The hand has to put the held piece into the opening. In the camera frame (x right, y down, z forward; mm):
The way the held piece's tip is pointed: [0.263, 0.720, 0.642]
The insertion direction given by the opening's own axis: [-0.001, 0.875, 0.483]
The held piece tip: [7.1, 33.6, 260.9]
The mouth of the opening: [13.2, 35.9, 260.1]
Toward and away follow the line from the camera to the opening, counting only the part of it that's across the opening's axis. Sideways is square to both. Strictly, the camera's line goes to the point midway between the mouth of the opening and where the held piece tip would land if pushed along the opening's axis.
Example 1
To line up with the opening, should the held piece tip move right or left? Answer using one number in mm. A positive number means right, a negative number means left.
6.2
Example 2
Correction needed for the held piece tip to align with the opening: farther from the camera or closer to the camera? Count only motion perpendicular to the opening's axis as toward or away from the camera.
Closer
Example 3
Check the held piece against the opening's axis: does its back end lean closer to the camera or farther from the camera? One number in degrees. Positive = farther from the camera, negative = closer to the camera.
-14
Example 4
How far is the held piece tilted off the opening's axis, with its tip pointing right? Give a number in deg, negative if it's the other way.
15
